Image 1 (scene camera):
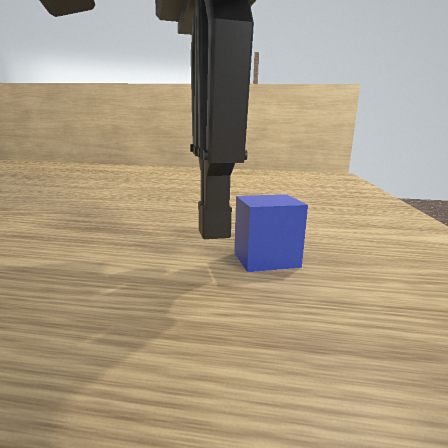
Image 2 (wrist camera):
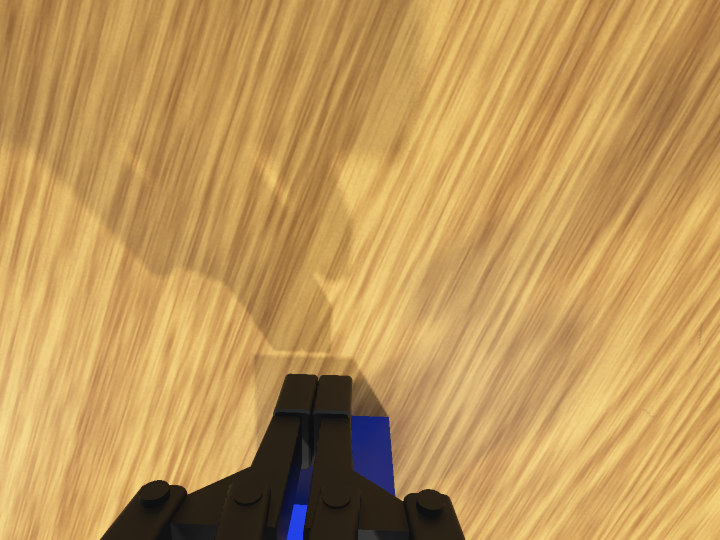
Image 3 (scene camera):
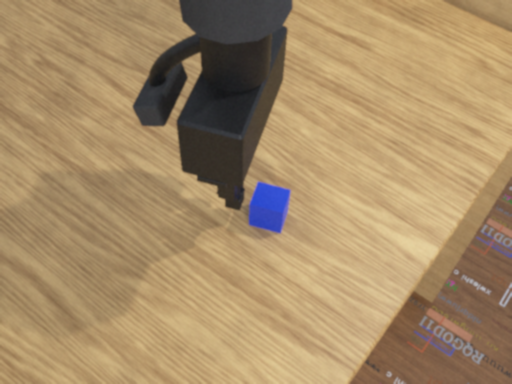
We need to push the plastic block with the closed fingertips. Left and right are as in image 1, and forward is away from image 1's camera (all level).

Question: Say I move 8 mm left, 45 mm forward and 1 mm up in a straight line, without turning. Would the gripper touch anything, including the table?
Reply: No
